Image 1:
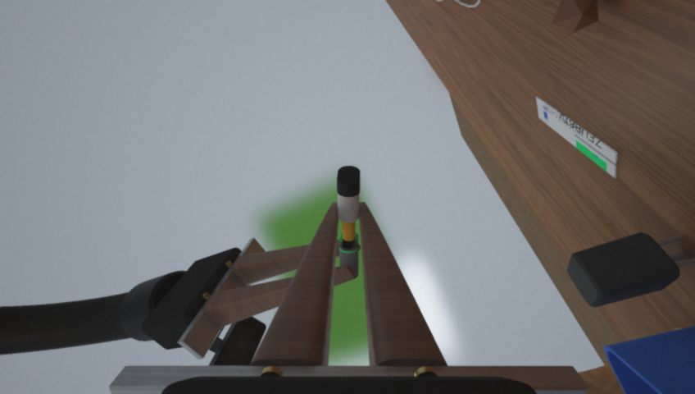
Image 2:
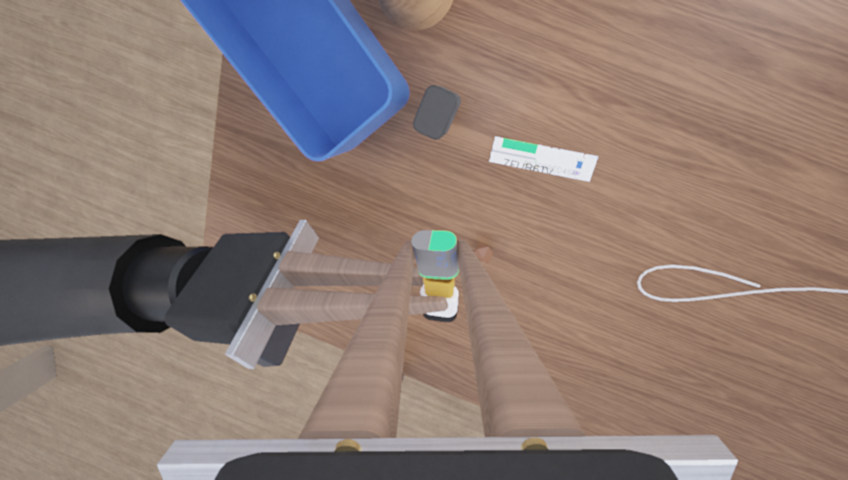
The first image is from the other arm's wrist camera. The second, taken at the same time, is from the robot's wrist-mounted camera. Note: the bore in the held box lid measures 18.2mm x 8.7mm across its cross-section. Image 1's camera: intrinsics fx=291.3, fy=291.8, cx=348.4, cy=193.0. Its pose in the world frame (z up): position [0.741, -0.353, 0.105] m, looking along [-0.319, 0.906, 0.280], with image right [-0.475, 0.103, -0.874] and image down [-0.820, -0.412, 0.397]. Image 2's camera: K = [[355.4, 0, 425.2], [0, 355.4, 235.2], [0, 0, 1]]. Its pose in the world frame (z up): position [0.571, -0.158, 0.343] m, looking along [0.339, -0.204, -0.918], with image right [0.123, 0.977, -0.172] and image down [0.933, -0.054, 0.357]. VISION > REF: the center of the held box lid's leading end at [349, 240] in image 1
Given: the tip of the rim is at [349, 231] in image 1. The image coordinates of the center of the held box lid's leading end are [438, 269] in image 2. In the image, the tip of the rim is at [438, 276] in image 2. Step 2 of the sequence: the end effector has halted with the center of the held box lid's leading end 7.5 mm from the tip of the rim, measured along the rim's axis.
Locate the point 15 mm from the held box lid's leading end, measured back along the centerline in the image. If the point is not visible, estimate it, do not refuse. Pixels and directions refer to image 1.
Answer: [349, 258]
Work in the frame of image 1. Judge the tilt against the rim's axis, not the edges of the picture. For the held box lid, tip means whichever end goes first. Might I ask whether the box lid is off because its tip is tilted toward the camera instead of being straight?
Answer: No
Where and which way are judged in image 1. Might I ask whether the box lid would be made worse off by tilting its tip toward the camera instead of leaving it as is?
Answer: No
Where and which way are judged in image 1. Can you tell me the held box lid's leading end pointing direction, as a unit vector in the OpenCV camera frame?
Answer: [-0.01, -0.88, -0.47]
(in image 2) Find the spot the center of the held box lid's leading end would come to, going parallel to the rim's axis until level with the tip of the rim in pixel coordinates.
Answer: [438, 276]
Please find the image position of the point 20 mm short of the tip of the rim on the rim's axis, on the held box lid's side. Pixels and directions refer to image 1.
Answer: [349, 254]
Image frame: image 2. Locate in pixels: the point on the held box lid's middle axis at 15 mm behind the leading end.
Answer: [435, 252]
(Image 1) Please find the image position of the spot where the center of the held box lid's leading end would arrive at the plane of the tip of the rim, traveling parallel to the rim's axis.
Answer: [349, 231]
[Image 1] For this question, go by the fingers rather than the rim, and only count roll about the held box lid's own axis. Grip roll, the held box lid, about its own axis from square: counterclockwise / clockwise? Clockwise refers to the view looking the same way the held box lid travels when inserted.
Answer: clockwise
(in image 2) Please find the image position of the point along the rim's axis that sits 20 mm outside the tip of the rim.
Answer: [438, 255]
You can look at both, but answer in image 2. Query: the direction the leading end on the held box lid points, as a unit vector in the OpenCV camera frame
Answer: [0.13, 0.66, 0.74]
